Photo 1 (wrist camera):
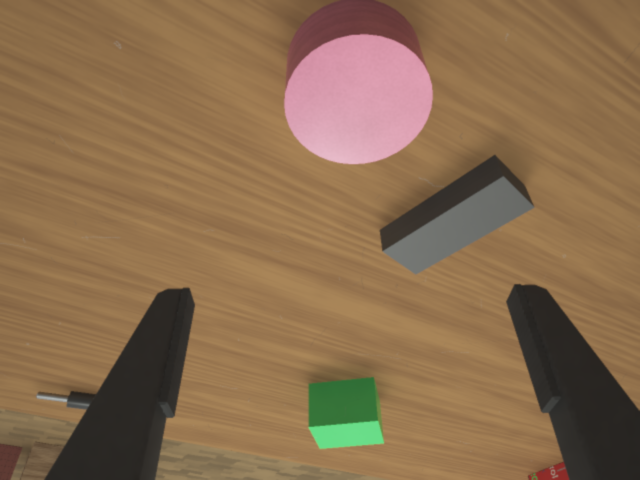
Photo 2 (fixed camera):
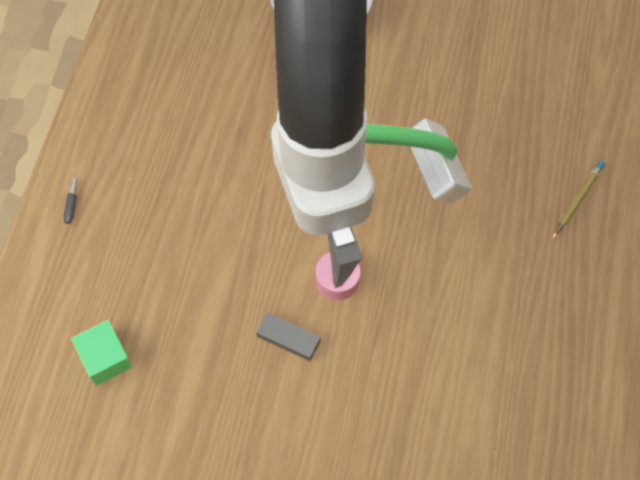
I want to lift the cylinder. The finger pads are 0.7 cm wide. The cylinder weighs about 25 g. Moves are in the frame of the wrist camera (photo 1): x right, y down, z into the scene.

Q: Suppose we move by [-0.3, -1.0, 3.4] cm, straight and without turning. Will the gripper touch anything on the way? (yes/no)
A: no

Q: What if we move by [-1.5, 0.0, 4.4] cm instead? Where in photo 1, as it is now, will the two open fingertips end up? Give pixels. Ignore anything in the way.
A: [181, 279] and [408, 277]

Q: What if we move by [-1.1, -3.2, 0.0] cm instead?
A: [145, 148] and [461, 146]

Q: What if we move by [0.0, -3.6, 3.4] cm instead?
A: [223, 157] and [464, 156]

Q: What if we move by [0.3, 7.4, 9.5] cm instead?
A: [260, 451] and [430, 449]

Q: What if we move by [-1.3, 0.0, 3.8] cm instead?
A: [182, 281] and [417, 278]

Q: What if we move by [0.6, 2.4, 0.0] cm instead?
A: [218, 405] and [535, 401]

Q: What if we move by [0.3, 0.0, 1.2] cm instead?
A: [218, 290] and [504, 287]
